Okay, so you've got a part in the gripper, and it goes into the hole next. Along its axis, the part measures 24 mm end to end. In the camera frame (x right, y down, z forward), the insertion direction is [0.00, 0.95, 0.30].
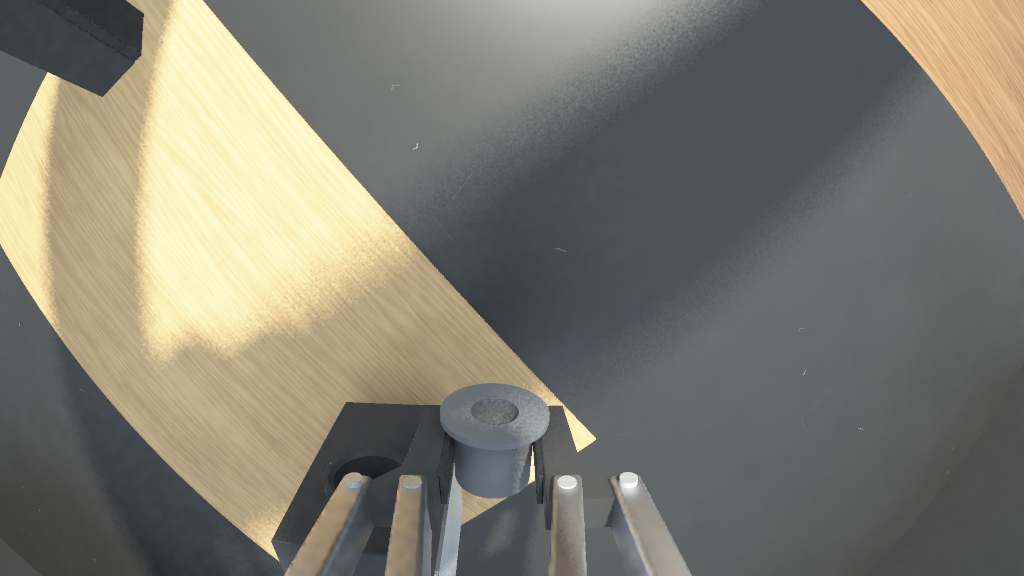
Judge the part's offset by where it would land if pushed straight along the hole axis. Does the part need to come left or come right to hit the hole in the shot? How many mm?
Left, 39.5 mm

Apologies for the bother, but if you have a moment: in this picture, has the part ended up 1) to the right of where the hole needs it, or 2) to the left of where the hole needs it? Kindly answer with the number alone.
1

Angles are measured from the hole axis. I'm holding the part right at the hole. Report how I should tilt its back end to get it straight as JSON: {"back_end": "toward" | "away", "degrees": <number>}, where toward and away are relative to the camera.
{"back_end": "away", "degrees": 3}

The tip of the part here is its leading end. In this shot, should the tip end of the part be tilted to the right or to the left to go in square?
It should be tilted to the right.

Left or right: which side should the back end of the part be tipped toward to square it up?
Left

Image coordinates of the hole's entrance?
(368, 473)

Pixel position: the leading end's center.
(492, 473)

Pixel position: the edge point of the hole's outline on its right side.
(404, 471)

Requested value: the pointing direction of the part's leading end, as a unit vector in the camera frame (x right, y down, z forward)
[-0.05, 0.94, 0.33]

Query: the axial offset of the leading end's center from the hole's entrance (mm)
0.8

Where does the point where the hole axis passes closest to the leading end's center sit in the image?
(367, 471)

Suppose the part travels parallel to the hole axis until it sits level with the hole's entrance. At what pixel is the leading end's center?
(492, 475)
